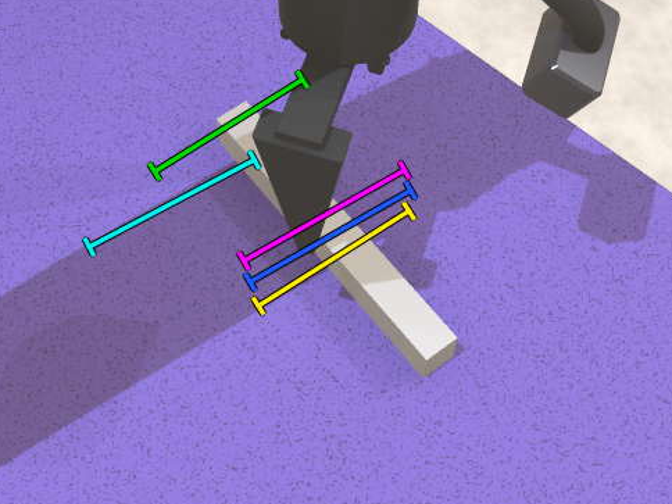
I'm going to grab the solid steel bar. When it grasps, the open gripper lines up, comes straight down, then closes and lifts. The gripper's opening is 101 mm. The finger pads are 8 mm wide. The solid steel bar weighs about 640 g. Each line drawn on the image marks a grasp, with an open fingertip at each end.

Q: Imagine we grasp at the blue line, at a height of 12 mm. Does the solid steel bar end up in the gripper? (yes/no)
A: yes
